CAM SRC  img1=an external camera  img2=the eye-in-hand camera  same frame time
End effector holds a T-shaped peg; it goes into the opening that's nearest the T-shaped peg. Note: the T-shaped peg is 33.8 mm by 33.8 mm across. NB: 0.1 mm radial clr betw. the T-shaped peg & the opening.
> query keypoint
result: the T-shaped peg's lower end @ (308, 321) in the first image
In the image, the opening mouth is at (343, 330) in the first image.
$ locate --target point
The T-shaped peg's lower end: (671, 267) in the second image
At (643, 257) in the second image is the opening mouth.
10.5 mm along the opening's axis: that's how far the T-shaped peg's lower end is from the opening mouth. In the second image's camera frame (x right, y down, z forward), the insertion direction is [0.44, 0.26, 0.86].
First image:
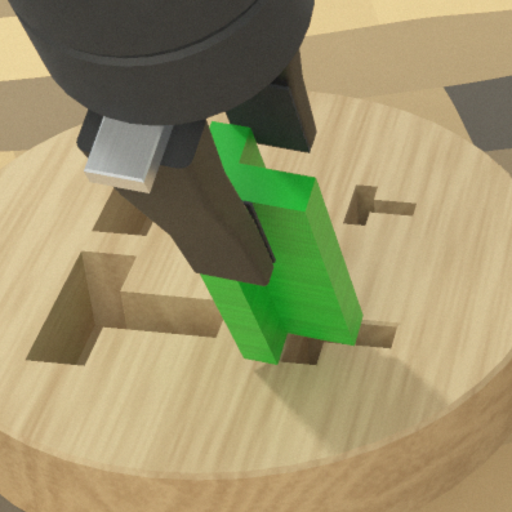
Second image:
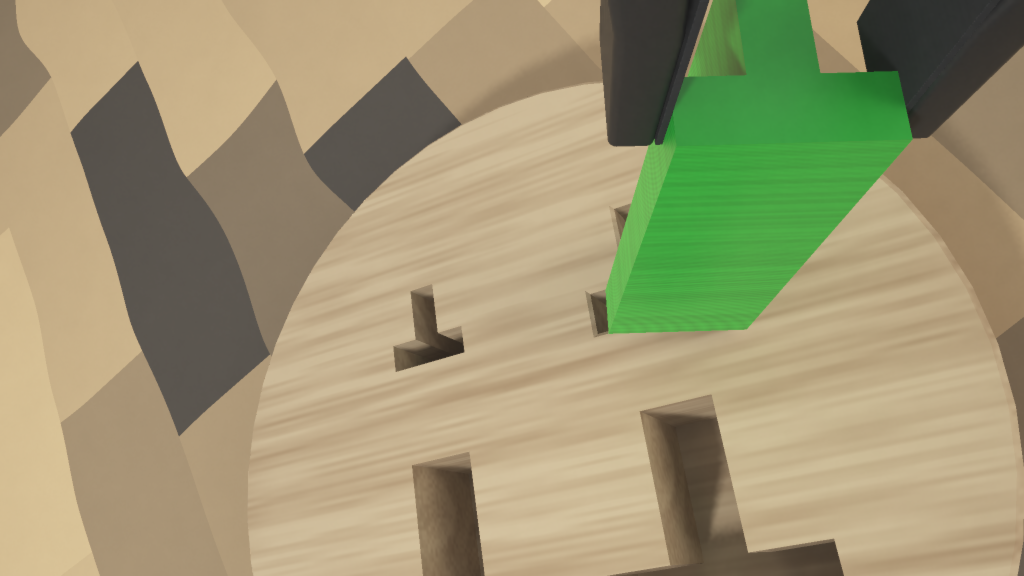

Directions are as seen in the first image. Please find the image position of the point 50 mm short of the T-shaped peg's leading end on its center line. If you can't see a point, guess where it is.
(279, 251)
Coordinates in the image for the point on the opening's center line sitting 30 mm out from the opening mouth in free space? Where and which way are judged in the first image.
(338, 258)
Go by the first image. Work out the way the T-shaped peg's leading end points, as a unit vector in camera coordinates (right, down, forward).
[0.06, 0.39, 0.92]
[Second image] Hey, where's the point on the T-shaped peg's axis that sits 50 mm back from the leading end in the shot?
(715, 174)
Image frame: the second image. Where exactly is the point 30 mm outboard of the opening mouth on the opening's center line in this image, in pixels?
(605, 220)
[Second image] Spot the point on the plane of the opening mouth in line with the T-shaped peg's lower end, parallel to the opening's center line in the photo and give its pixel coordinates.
(682, 278)
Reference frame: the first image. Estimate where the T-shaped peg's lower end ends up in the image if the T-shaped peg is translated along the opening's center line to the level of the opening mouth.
(310, 345)
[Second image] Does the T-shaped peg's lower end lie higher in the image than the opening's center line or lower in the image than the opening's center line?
Lower
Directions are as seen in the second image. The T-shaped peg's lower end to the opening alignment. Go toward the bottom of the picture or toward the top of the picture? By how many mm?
Up, 7.4 mm
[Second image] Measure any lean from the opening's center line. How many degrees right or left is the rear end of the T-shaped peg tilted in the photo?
26° right.
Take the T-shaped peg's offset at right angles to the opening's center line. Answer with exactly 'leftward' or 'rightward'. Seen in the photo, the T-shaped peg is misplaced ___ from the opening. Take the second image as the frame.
rightward
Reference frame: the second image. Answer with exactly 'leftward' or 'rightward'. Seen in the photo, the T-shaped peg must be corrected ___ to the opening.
leftward
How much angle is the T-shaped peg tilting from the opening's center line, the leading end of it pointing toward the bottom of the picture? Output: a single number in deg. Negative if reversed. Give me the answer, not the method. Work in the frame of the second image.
+3
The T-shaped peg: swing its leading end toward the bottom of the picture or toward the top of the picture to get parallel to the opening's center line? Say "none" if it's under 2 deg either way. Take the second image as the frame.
Up
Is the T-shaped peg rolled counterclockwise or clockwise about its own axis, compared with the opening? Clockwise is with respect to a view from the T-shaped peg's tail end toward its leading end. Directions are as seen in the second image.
Clockwise
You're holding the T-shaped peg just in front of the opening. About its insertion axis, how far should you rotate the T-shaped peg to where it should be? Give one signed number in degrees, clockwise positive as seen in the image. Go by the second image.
-7°
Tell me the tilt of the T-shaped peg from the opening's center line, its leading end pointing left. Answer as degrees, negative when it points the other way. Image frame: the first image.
-7
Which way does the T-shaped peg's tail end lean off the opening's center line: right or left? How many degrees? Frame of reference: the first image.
Left, 7 deg
